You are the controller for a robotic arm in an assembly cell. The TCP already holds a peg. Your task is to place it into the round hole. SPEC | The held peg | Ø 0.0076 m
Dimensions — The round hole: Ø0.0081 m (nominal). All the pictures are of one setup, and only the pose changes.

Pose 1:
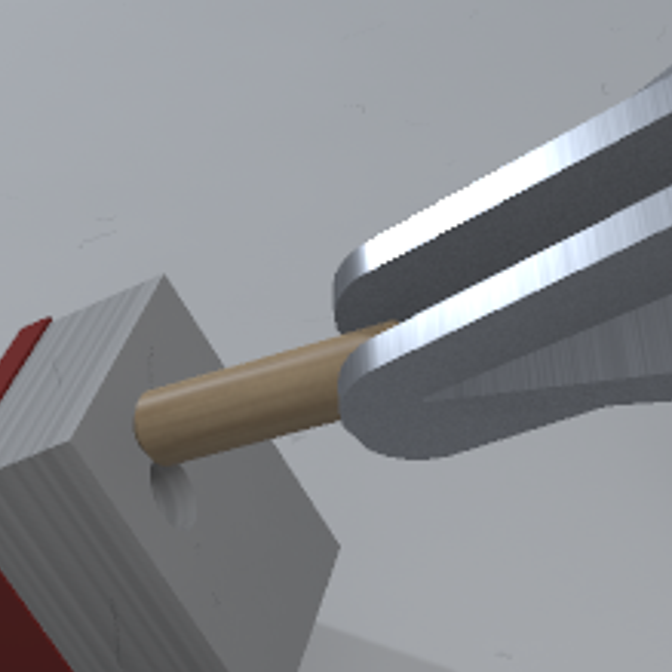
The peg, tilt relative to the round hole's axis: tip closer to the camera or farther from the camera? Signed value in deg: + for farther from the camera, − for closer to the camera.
5
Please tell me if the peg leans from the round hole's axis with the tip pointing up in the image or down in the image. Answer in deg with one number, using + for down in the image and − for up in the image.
-5
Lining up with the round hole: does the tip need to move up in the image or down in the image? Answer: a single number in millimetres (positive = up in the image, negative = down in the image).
-7
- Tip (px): (149, 431)
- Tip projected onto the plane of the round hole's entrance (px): (123, 441)
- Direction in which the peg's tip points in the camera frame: [-0.84, 0.25, 0.49]

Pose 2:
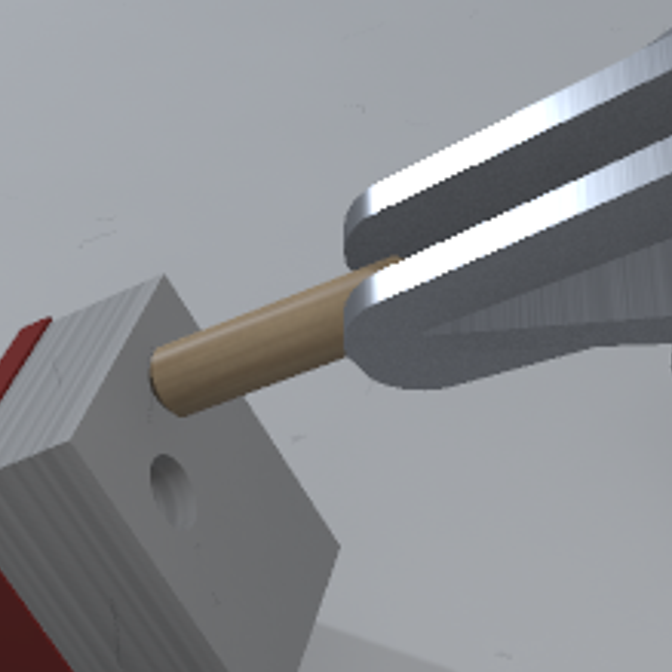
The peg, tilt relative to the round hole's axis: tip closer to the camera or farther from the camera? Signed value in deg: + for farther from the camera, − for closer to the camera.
1
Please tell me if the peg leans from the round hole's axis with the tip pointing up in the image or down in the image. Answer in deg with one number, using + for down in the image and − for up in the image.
-1
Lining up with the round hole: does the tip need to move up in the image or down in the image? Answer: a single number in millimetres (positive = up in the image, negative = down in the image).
-10
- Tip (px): (163, 385)
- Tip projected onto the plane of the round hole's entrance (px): (155, 388)
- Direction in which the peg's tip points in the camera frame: [-0.84, 0.33, 0.43]

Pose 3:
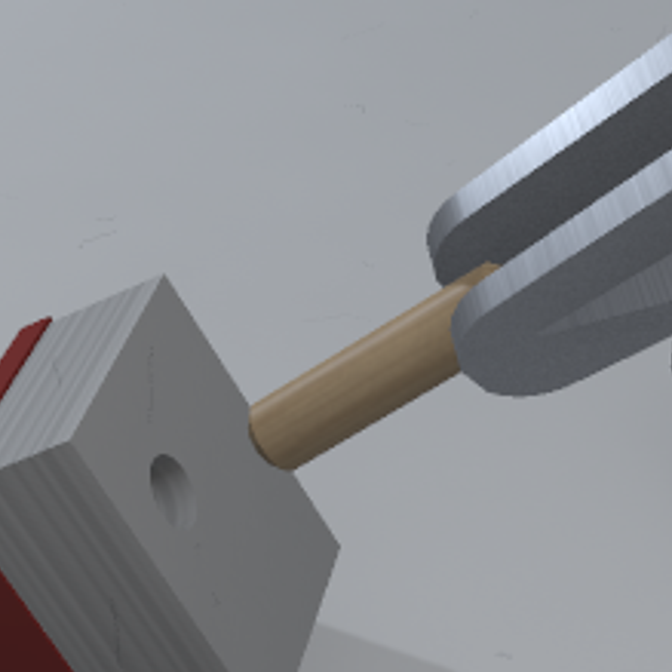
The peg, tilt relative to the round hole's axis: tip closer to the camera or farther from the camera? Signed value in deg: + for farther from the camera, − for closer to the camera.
-2
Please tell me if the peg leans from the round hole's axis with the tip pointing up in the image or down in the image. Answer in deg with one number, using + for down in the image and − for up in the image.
9
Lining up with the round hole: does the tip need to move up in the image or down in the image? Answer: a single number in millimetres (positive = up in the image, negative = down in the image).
-1
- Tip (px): (264, 442)
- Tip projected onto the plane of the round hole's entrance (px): (164, 481)
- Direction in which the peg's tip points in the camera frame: [-0.79, 0.49, 0.37]
